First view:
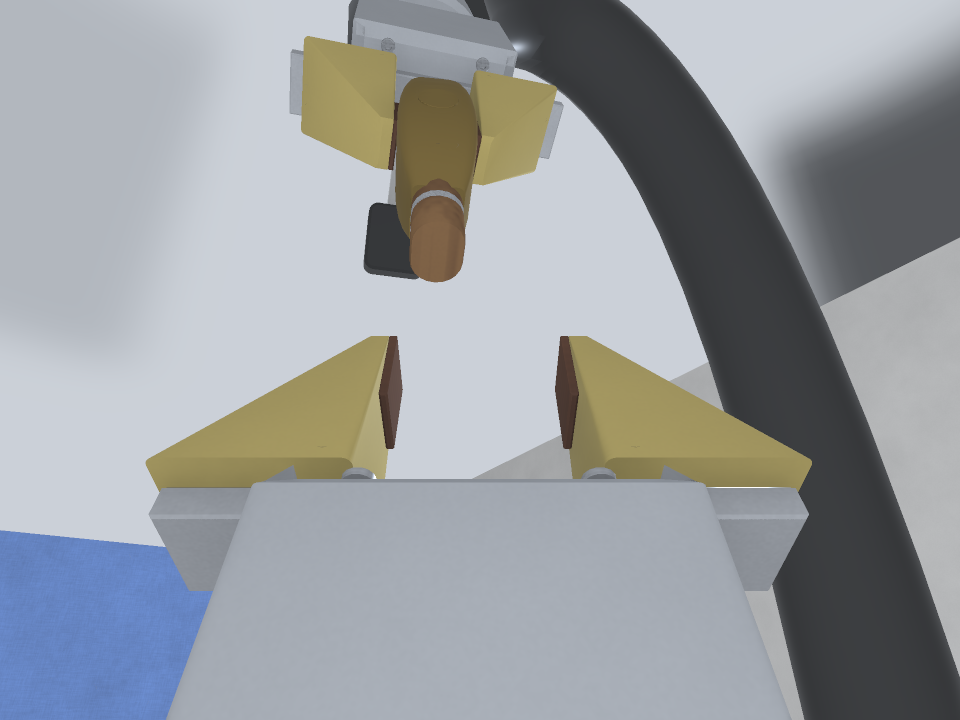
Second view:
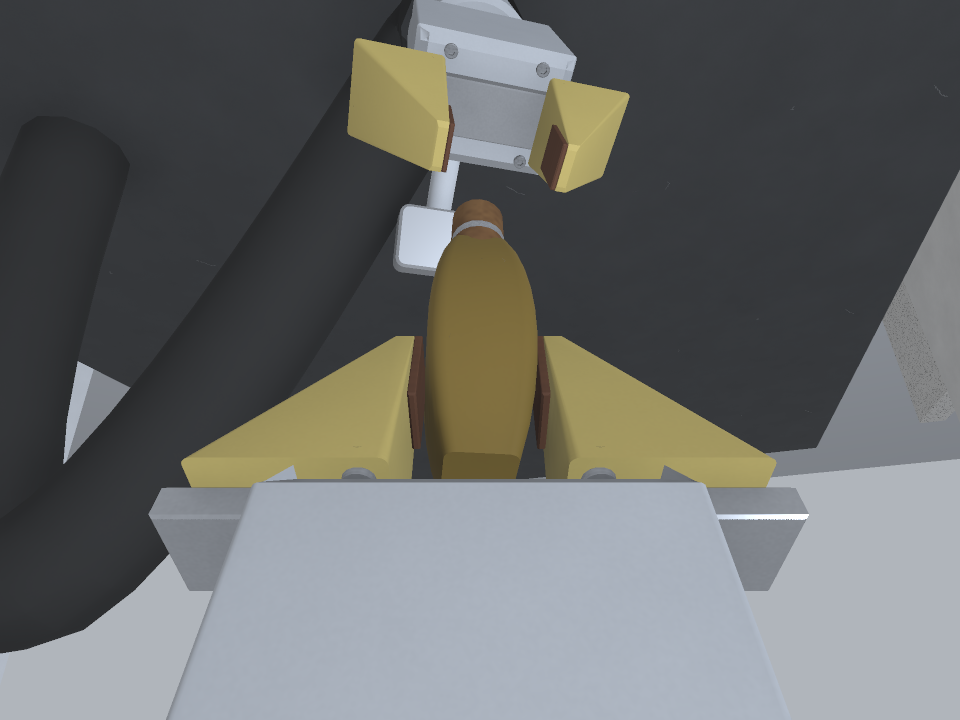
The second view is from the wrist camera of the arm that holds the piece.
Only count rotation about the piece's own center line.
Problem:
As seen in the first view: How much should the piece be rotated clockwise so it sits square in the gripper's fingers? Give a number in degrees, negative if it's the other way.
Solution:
5
